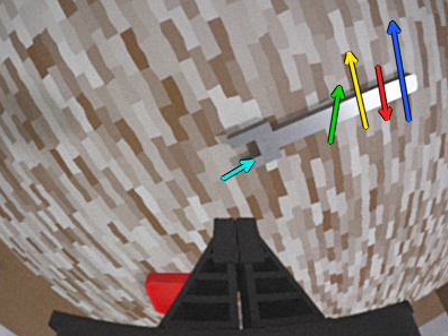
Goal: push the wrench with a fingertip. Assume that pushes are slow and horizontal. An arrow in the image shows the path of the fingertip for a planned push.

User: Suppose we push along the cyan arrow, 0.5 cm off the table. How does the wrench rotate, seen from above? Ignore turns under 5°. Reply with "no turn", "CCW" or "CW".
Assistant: no turn
